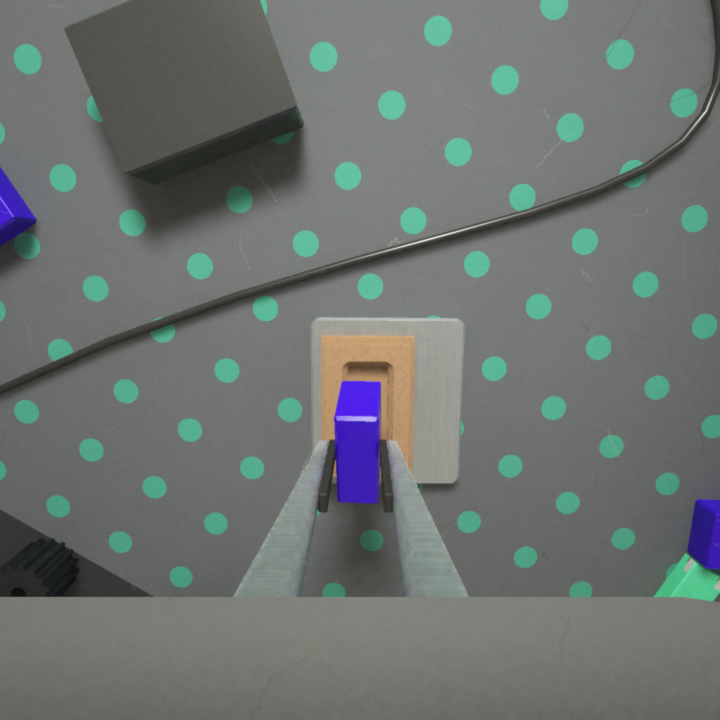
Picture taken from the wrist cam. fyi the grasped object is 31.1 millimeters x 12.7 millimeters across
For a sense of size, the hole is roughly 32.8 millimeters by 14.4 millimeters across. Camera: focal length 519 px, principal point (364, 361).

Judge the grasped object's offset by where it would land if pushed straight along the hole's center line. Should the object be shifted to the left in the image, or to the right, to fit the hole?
It should be shifted to the right.

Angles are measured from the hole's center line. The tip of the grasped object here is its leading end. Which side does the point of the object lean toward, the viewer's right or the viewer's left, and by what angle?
The viewer's right, 3.3°

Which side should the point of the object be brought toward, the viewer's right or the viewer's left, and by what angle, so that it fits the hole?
The viewer's left, 3.3°

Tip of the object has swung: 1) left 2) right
2

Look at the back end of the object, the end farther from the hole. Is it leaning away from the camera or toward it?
Away

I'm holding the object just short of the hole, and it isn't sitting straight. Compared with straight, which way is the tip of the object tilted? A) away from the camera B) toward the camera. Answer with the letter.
B
